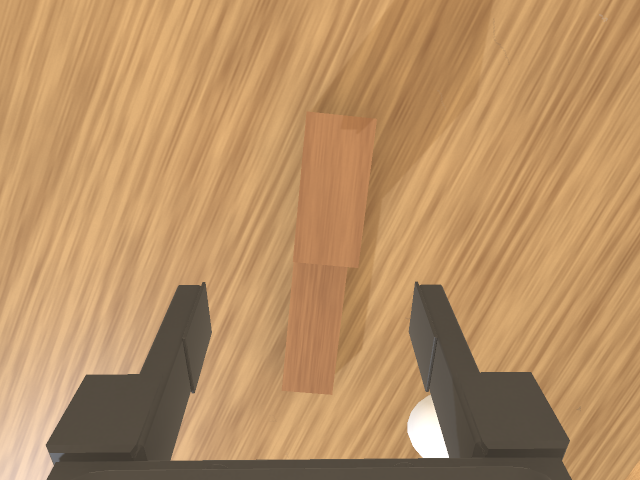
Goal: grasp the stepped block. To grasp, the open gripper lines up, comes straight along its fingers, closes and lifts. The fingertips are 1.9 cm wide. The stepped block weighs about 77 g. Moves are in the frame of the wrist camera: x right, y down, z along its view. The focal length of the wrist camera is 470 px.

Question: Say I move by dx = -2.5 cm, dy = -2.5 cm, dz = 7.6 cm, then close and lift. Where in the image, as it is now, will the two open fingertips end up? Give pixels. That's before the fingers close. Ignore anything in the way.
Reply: [194, 230] and [327, 230]

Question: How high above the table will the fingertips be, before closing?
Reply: 2.4 cm

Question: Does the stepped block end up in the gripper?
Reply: No

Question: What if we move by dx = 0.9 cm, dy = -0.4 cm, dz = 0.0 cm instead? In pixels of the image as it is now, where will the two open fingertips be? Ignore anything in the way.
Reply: [236, 295] and [438, 294]

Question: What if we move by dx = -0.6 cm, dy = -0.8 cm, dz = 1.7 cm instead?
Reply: [203, 277] and [385, 276]
